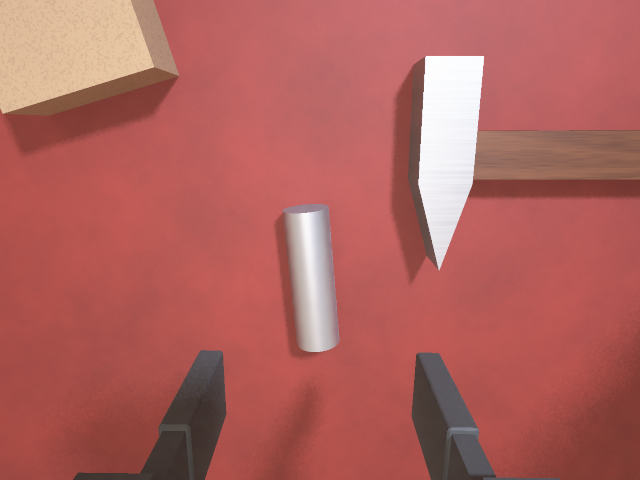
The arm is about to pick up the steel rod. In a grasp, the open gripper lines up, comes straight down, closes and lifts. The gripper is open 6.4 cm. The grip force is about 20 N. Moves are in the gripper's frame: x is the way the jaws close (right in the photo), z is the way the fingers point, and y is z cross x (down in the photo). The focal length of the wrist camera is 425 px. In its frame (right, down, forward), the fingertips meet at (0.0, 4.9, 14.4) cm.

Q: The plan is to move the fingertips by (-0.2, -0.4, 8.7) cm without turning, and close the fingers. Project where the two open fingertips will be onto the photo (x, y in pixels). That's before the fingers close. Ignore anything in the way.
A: (255, 281) and (375, 282)

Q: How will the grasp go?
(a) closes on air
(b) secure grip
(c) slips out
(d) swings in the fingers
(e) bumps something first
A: c
